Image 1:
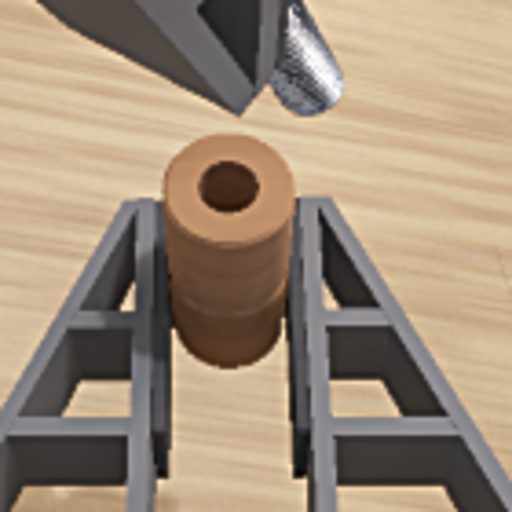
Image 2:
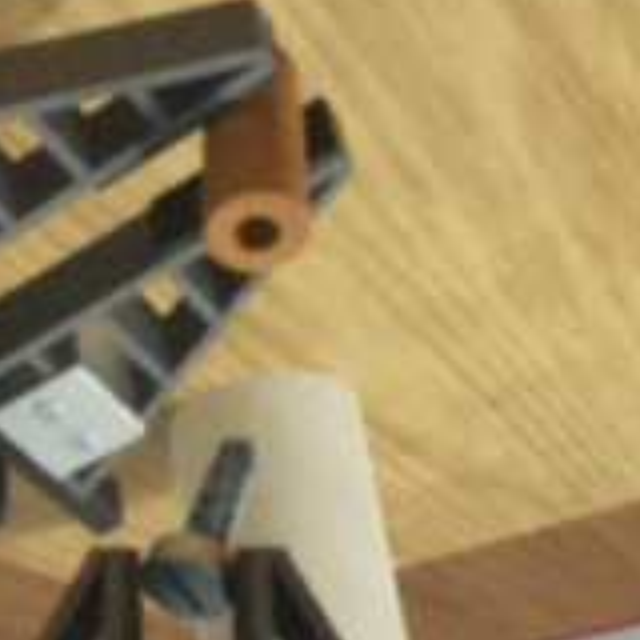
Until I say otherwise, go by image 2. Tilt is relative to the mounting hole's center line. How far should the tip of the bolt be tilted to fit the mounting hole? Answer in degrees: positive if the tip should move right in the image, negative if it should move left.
-16.0°
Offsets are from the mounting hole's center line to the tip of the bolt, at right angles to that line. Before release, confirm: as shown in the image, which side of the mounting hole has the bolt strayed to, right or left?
Left
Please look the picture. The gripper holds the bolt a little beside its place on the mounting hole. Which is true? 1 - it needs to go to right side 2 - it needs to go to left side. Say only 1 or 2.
1
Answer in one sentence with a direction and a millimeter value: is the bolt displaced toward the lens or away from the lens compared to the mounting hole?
It is displaced 8.4 mm away from the lens.
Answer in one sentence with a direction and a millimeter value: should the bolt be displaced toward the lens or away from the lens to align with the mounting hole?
It should be displaced 8.4 mm toward the lens.
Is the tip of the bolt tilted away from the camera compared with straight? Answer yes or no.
yes
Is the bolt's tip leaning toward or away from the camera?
It's leaning away from the camera.
